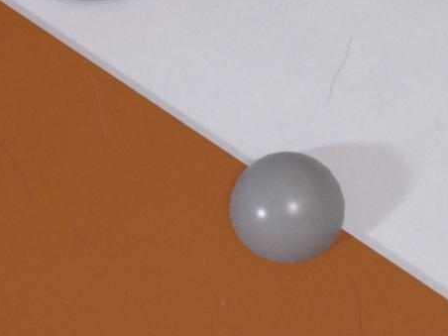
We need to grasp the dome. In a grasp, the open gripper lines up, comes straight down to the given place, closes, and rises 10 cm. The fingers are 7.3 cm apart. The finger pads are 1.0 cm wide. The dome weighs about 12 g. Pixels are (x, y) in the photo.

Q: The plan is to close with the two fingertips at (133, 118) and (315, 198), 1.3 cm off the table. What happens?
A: A finger hits the dome on the way in.
